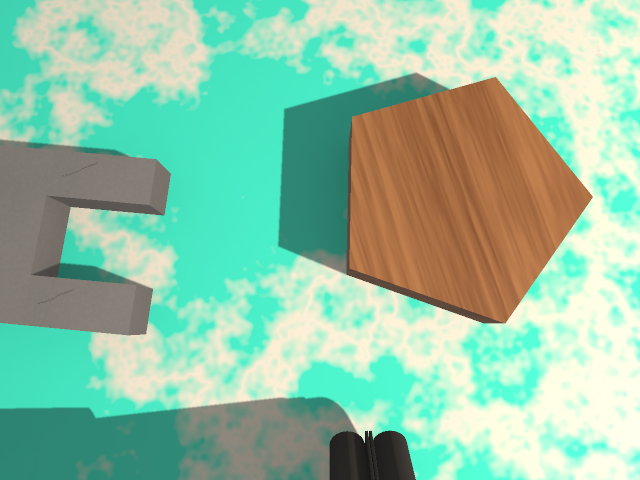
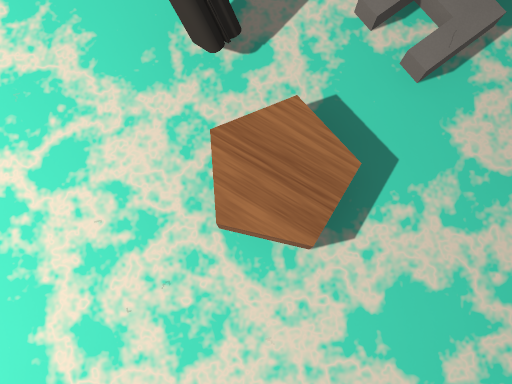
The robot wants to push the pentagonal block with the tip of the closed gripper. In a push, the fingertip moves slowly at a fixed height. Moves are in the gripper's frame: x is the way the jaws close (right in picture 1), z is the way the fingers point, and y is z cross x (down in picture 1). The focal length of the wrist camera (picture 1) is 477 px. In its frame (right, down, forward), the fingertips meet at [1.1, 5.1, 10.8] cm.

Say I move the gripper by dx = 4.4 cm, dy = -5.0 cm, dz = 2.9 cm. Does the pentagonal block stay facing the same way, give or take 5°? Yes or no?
No
